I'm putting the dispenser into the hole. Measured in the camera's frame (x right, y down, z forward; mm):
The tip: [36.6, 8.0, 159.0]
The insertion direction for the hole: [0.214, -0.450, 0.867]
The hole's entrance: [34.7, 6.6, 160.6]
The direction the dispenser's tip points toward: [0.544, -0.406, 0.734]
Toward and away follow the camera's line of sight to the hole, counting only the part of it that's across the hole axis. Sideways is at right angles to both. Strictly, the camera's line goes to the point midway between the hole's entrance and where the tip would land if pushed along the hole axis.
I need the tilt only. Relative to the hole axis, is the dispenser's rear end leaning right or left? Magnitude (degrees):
Left, 21°

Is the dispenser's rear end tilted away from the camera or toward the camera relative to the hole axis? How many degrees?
0°

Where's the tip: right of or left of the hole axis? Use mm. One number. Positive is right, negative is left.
2.3

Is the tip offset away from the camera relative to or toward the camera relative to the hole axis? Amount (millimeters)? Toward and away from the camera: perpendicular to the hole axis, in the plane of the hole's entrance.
Away, 0.6 mm
